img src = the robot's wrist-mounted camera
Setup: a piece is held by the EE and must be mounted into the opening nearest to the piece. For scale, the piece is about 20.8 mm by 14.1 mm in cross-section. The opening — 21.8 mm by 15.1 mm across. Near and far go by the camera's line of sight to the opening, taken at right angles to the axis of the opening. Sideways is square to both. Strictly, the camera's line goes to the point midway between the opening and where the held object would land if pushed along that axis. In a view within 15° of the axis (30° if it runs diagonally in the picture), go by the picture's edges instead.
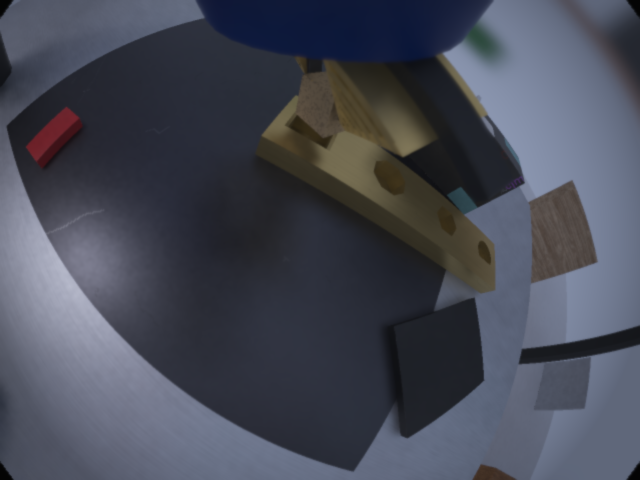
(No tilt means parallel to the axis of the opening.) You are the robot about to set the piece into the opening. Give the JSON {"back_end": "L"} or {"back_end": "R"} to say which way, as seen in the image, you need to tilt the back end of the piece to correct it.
{"back_end": "R"}
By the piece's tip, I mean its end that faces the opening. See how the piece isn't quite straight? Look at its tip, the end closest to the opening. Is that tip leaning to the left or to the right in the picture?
Right
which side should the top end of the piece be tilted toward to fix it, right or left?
right
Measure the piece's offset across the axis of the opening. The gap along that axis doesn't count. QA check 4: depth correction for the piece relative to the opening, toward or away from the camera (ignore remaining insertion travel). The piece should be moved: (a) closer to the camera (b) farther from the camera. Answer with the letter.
b
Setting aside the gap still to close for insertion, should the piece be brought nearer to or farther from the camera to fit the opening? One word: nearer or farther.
farther
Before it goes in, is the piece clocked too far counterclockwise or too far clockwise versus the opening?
clockwise
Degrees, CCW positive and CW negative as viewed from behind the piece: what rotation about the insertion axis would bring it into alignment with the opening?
33.5°
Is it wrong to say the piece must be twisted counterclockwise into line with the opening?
No
